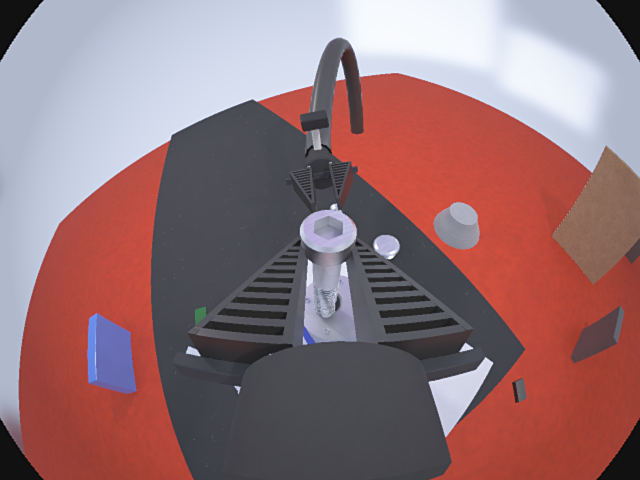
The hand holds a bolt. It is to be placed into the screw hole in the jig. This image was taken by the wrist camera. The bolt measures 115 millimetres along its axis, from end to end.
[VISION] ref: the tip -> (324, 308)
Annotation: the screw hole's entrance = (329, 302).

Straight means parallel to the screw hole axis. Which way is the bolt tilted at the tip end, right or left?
Left
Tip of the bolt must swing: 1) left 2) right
2
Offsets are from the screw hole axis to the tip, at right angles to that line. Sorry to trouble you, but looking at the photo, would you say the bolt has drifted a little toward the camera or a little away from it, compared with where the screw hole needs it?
toward
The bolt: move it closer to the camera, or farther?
Farther
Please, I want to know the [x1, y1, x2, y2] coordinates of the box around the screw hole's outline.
[319, 292, 340, 311]
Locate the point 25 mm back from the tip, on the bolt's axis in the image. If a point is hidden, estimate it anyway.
(325, 297)
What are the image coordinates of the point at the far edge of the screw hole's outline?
(327, 293)
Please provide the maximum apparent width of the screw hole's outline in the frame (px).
21 px
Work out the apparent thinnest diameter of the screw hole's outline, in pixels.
19 px
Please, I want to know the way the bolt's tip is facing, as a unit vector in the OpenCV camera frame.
[0.00, 0.63, 0.78]
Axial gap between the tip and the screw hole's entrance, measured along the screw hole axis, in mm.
Unclear at this size: probably 0 to 19 mm. A closer look would settle it.
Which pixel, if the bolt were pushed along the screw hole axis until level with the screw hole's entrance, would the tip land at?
(325, 309)
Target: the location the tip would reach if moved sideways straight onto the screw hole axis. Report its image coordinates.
(329, 300)
